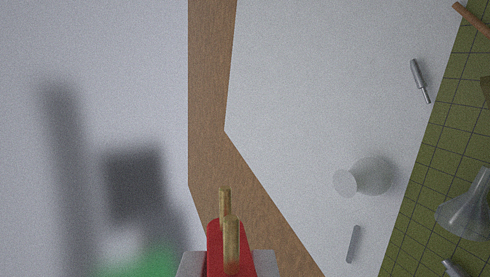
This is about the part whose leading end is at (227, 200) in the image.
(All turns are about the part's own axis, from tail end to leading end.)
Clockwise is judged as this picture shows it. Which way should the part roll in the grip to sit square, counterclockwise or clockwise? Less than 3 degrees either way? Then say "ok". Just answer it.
Clockwise
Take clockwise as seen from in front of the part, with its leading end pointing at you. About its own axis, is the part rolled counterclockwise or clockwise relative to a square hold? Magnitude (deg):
Counterclockwise, 7.9 degrees
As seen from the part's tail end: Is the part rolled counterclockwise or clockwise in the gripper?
Clockwise
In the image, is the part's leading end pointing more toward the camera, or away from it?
Toward
